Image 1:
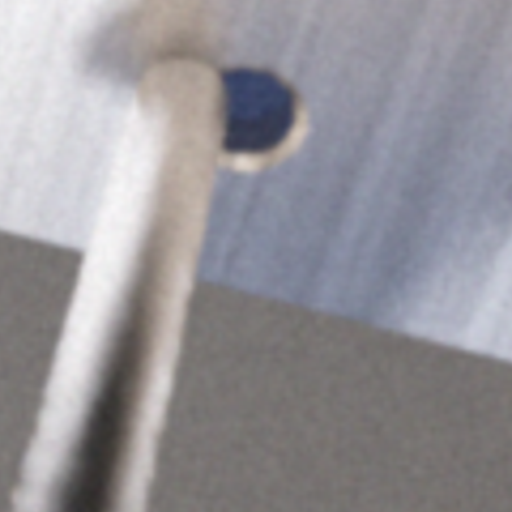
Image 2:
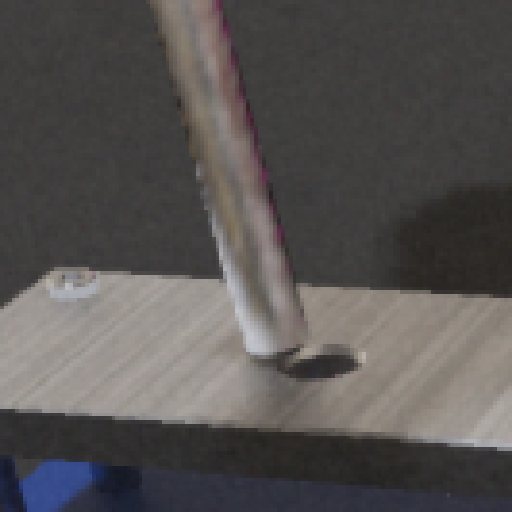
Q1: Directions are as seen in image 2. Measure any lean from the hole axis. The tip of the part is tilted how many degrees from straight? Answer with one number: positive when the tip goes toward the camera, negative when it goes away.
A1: +5°

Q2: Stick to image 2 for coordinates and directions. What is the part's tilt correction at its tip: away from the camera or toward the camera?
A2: The tip needs 5° away from the camera.

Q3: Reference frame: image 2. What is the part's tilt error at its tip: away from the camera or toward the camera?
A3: The tip is off by 5° toward the camera.

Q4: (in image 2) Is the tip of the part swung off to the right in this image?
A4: Yes.

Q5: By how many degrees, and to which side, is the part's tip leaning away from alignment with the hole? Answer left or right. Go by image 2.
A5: 5 degrees, right

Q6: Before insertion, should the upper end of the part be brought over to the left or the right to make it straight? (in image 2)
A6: right

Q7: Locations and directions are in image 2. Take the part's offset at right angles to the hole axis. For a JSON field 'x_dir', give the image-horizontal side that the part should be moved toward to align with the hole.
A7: right

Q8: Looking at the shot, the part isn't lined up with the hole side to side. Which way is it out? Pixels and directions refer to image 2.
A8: Left

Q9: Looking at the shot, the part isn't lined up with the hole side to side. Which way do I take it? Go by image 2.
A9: Right

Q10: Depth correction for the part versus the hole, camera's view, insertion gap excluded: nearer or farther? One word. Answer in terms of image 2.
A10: nearer
